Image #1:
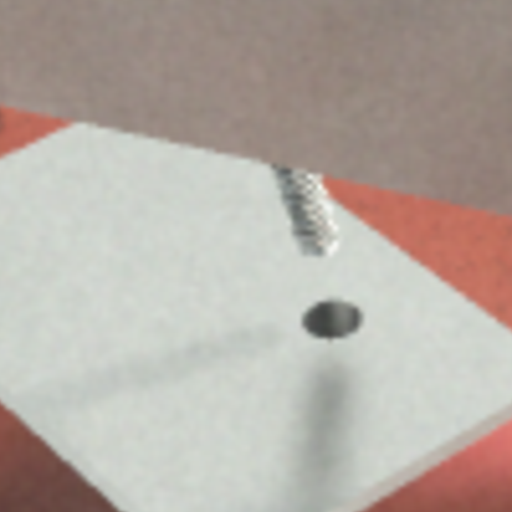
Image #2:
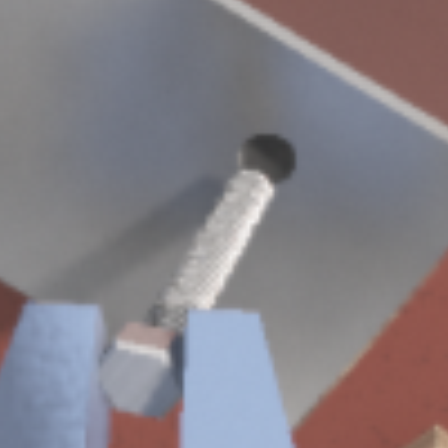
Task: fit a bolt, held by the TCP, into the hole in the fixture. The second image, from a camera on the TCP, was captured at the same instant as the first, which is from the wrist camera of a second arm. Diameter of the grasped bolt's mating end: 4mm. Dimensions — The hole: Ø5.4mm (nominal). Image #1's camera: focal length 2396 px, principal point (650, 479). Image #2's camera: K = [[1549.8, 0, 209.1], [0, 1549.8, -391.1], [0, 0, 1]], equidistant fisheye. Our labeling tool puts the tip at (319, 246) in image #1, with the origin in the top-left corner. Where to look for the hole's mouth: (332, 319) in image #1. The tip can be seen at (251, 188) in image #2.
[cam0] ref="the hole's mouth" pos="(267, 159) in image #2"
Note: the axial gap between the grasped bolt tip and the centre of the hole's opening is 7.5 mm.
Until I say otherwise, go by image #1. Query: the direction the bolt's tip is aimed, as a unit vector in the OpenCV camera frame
[0.16, 0.74, 0.65]

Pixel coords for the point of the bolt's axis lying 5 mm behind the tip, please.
(304, 200)

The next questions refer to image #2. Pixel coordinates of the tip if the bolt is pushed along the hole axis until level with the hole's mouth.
(257, 150)

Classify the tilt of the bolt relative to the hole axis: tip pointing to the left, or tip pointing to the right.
Right

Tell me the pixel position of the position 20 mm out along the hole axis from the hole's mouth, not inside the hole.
(251, 271)

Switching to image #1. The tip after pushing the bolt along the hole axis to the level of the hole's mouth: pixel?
(325, 311)

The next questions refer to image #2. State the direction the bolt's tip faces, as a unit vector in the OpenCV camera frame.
[0.28, -0.11, 0.95]

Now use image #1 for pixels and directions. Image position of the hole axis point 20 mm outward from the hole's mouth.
(313, 137)

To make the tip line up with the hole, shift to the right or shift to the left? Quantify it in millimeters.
0 mm

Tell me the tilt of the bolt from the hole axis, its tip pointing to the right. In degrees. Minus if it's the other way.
+10
